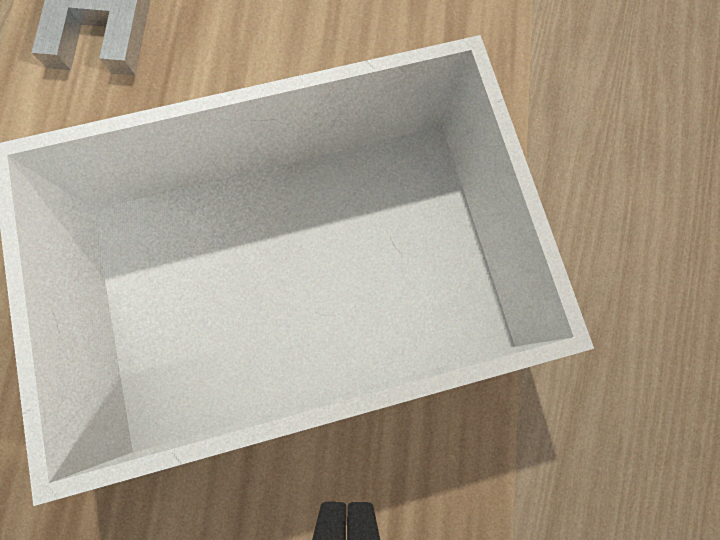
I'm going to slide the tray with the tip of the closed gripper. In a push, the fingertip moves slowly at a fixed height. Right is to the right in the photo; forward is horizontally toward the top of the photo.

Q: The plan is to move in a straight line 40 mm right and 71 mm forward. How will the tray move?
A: It slides, and turns counterclockwise by about 25° (seen from above).

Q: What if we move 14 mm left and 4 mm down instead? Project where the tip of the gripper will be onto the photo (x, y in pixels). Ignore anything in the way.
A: [289, 516]
